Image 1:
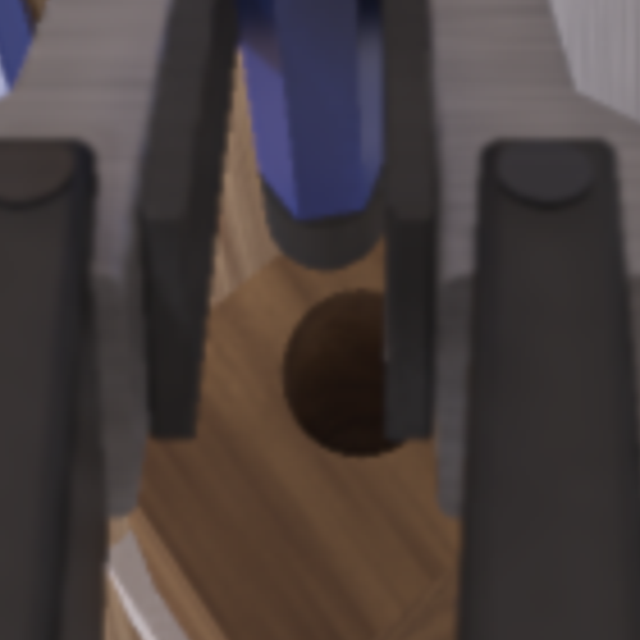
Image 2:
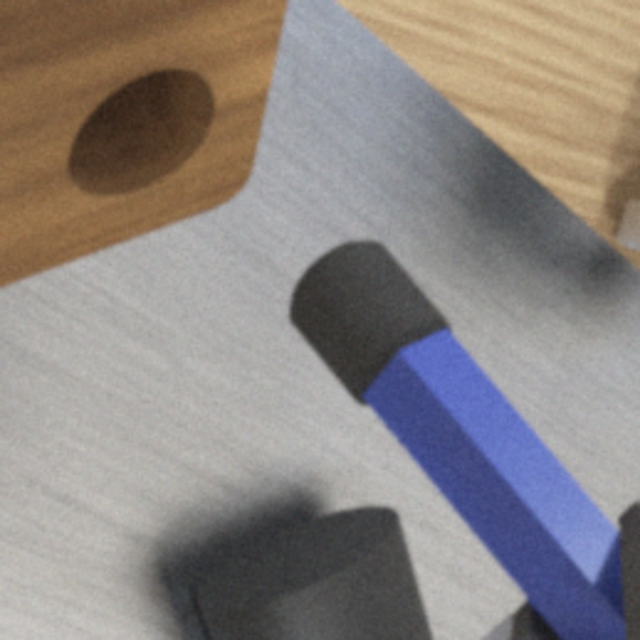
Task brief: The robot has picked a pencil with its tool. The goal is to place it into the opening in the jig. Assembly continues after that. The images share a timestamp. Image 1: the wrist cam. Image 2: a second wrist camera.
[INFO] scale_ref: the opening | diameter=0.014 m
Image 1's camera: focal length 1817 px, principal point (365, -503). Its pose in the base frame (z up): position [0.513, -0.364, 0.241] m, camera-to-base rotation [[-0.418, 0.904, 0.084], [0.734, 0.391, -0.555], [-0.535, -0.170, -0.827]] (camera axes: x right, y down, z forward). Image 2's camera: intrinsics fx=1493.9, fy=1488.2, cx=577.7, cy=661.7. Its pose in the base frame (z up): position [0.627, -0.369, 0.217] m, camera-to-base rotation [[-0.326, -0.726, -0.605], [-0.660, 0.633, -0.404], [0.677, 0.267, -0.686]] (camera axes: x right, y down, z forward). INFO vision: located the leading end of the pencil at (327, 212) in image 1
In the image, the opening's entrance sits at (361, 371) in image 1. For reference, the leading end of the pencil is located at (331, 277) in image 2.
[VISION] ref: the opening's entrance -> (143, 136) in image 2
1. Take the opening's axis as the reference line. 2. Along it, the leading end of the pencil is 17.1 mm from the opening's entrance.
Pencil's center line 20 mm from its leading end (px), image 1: (319, 109)
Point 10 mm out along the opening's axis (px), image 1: (360, 332)
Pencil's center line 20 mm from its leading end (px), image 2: (476, 451)
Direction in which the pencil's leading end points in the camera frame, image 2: [-0.63, -0.76, 0.15]
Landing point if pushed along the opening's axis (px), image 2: (214, 133)
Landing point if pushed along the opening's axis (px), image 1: (331, 285)

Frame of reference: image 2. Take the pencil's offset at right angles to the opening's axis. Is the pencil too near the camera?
No

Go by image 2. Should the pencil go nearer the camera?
Yes

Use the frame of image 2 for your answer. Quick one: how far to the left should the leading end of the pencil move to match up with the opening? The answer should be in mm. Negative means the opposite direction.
4.9
